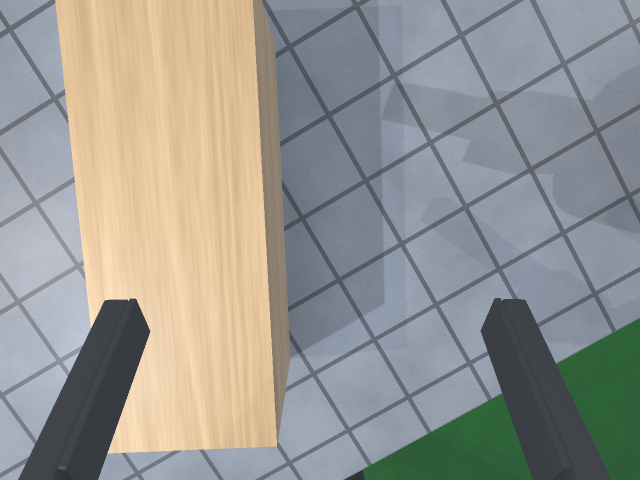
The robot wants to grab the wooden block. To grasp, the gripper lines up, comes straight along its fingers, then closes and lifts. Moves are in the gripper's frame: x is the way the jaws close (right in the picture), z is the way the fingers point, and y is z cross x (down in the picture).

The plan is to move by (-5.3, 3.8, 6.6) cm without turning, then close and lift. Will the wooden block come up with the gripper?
Yes.
